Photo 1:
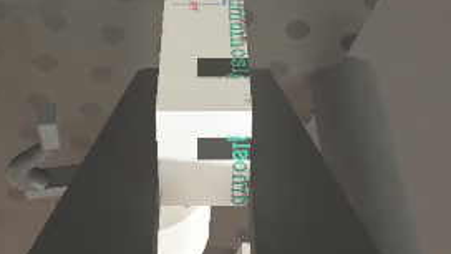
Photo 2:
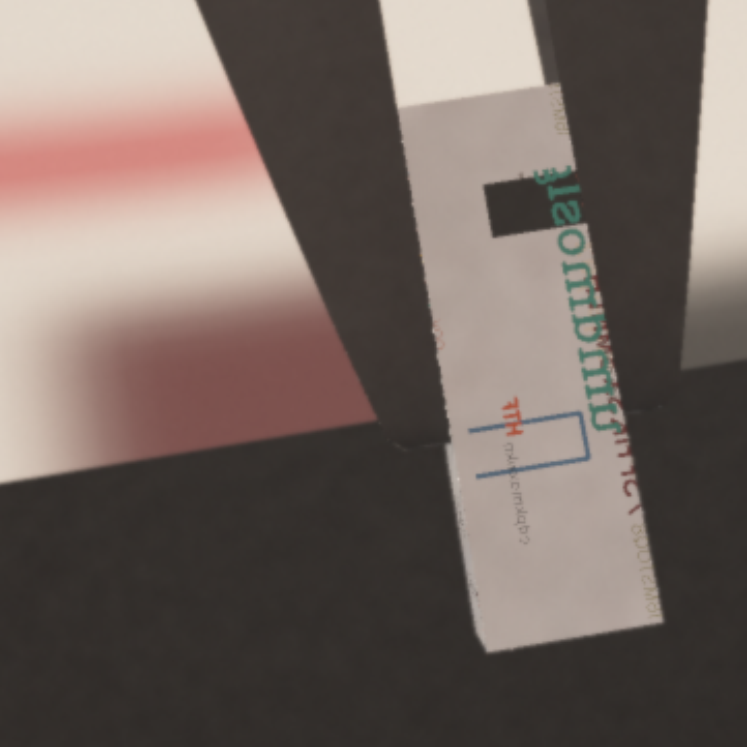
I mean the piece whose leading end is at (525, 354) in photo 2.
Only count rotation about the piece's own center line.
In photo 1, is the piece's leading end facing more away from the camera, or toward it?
Away

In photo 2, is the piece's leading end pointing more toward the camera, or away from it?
Toward
